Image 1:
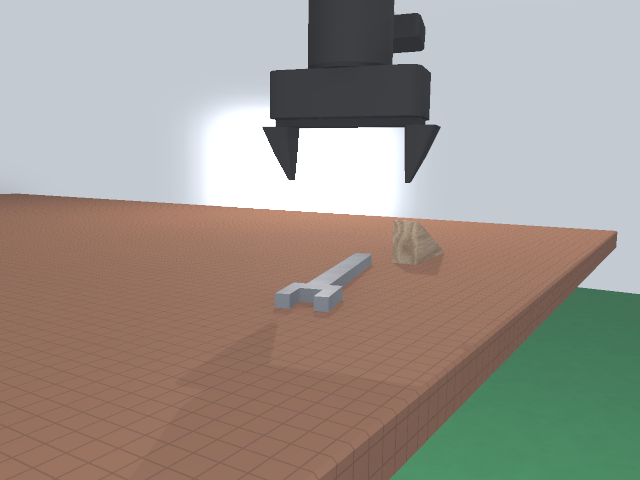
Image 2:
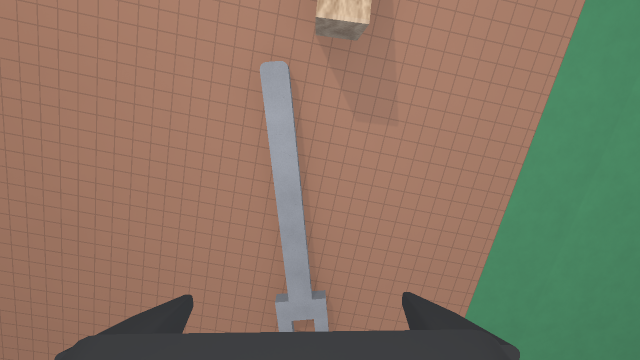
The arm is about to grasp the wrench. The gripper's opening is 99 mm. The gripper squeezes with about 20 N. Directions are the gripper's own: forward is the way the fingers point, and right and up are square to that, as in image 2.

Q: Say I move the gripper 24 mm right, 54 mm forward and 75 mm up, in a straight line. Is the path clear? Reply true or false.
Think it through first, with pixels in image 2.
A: Path of the gripper's tip: [298, 299] to [342, 128]
Height above the table: 88 mm to 34 mm
Nothing is in the way.
Answer: true

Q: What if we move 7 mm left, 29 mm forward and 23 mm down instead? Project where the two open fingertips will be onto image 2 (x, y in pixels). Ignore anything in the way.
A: [205, 303] and [374, 301]

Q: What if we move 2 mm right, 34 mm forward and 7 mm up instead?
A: [217, 252] and [390, 251]

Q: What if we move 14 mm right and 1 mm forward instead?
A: [224, 298] and [431, 296]
